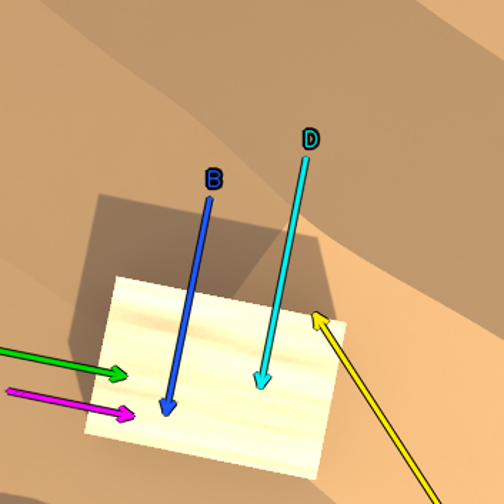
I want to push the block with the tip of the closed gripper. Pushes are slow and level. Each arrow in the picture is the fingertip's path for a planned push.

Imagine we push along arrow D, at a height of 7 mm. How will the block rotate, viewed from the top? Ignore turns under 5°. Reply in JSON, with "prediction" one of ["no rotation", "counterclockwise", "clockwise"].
{"prediction": "clockwise"}
